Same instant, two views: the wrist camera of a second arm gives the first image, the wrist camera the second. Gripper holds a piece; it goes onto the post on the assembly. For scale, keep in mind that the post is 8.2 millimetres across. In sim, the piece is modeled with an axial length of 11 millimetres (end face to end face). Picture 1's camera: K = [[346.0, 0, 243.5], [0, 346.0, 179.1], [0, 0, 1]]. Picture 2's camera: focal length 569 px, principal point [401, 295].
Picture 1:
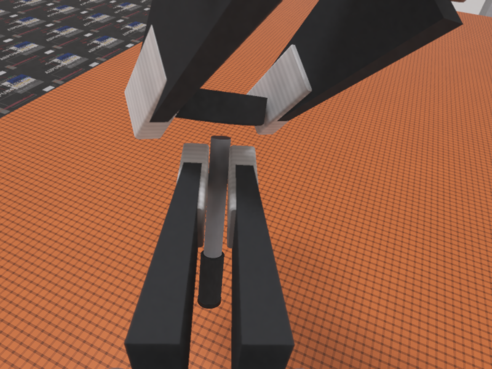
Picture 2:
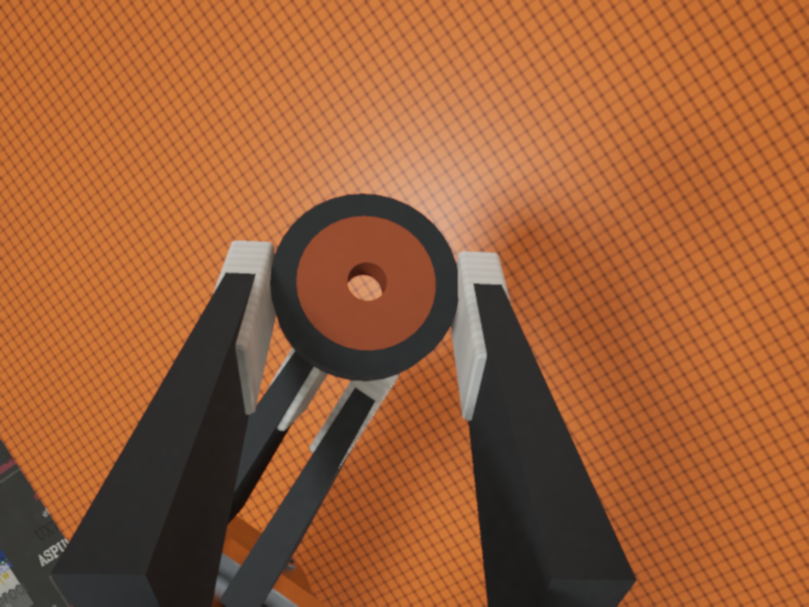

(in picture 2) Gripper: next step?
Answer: Swing the piece's back end 4 degrees left and 3 degrees down in the image, pivoting on its leading end. Shift the piece 3 mm right and 5 mm down in the image. Then guide it straight on.
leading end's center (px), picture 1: [209, 118]
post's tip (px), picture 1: [221, 137]
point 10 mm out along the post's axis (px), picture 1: [222, 112]
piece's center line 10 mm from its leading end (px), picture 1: [212, 93]
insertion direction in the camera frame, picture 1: [-0.09, 0.95, 0.31]
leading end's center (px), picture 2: [363, 293]
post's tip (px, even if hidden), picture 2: [374, 315]
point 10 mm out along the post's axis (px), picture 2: [375, 309]
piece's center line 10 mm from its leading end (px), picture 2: [366, 282]
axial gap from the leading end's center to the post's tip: 7 mm
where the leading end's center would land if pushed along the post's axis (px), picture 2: [363, 298]
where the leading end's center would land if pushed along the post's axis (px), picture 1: [208, 135]
